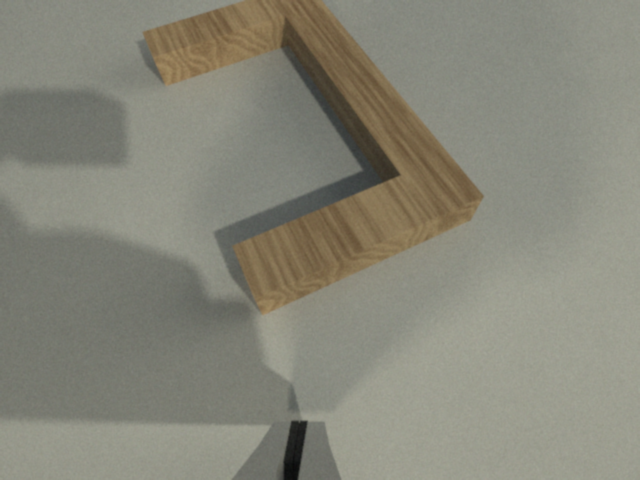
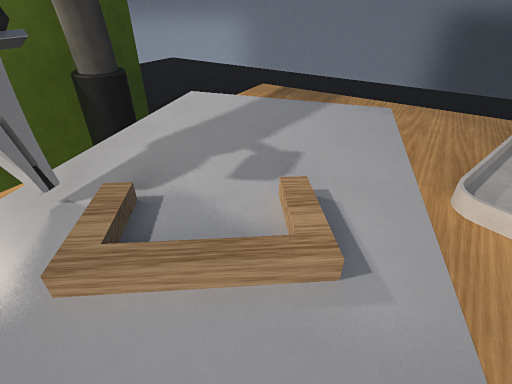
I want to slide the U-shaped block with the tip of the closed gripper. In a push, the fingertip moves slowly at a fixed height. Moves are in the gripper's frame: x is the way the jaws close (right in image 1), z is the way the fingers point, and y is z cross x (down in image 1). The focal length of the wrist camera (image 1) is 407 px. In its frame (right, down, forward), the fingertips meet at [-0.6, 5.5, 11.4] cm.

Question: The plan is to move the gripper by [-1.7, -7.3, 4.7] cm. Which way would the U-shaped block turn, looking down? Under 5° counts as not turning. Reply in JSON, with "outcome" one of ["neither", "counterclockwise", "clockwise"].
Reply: {"outcome": "clockwise"}

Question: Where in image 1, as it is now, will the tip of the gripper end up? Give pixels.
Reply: [262, 184]

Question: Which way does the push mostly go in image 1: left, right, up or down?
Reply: up

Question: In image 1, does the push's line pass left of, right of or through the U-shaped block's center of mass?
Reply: Left of it

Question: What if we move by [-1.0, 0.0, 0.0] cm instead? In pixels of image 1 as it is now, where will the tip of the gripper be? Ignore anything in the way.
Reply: [263, 434]

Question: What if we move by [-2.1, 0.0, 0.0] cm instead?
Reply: [224, 434]

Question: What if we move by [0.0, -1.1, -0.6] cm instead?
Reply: [297, 408]
